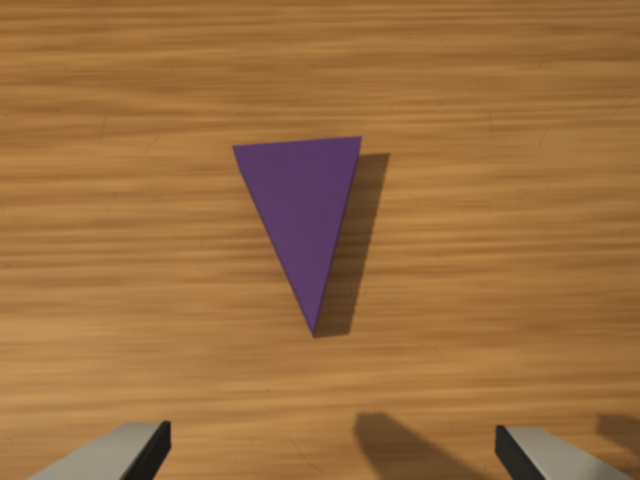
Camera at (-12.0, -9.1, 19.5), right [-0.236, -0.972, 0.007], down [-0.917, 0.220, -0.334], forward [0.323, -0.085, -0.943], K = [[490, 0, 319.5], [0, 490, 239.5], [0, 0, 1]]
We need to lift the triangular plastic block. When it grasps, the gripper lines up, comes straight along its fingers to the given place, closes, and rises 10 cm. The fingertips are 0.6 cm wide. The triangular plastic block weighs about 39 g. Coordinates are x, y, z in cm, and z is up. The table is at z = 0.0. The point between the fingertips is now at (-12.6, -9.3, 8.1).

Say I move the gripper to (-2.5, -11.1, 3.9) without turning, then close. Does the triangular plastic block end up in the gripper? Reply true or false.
false

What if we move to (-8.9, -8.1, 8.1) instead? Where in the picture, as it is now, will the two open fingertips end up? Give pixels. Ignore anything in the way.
(99, 285) and (392, 289)

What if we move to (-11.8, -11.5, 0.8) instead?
(282, 389) and (473, 392)

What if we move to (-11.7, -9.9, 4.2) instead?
(221, 393) and (456, 396)

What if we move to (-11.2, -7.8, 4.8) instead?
(141, 392) and (387, 396)

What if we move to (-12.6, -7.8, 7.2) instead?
(114, 449) and (417, 453)

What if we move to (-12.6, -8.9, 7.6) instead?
(156, 438) and (467, 442)

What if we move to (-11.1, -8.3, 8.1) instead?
(116, 377) and (427, 381)
